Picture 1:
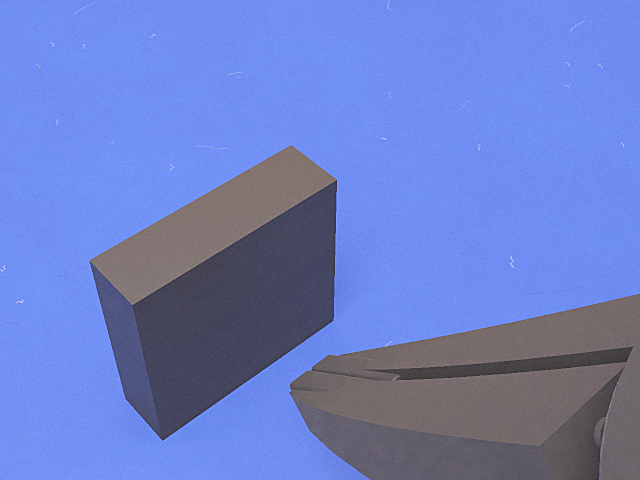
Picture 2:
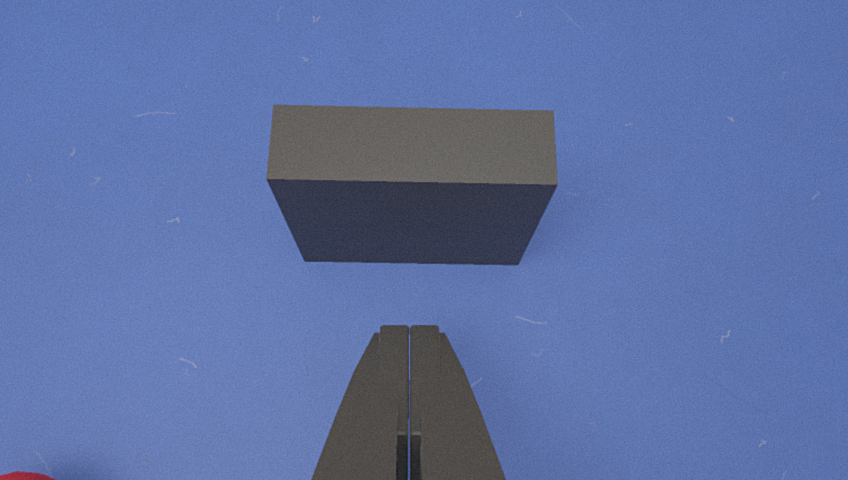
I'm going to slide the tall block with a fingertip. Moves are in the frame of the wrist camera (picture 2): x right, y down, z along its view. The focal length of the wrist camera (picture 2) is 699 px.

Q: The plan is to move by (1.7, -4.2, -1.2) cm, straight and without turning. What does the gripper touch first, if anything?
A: The tall block

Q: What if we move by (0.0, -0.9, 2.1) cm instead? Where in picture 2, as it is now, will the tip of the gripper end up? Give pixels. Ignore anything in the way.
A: (411, 306)

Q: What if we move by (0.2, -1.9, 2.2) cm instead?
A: (419, 271)

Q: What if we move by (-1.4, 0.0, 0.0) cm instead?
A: (356, 347)

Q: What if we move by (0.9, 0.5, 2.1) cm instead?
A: (441, 353)

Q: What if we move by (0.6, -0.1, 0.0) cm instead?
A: (432, 344)
